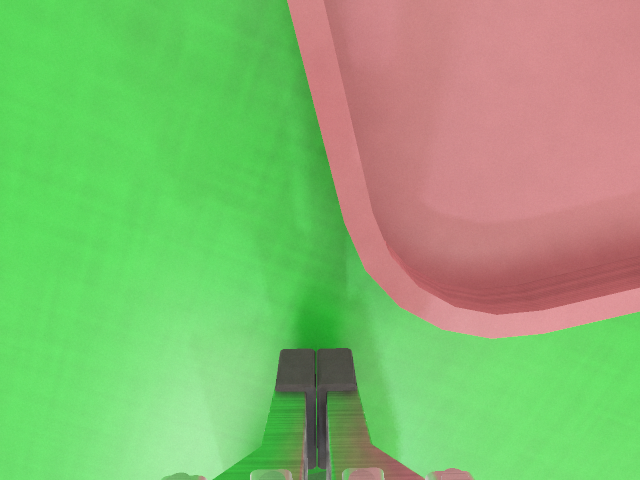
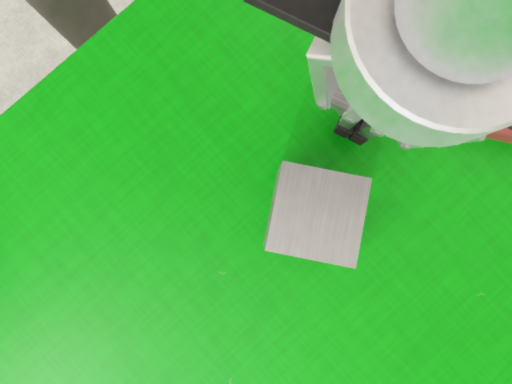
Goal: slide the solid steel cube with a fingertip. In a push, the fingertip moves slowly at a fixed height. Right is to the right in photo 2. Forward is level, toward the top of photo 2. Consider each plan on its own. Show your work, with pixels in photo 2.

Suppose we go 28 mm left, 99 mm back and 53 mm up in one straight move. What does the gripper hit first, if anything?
Path of the gripper's tip: [355, 120] to [323, 314]
Height above the table: 7 mm to 61 mm
After 25 mm, a finger hits the solid steel cube at [371, 178].
Answer: The solid steel cube

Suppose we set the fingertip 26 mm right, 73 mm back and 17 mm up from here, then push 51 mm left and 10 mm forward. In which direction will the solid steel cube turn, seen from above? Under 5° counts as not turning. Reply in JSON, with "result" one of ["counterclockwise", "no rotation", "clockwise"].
Center of mass: [312, 214]
Path: [414, 249] to [318, 230]
Looking along the push, its line passes 8 mm left of the center of mass.
Pushing on the left turns it clockwise.
Answer: {"result": "clockwise"}

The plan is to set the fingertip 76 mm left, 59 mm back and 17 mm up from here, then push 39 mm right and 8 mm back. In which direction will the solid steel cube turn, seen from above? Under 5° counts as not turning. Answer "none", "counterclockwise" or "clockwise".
Center of mass: [312, 214]
Path: [220, 223] to [293, 238]
Looking along the push, its line passes 14 mm right of the center of mass.
Pushing on the right turns it counterclockwise.
Answer: counterclockwise
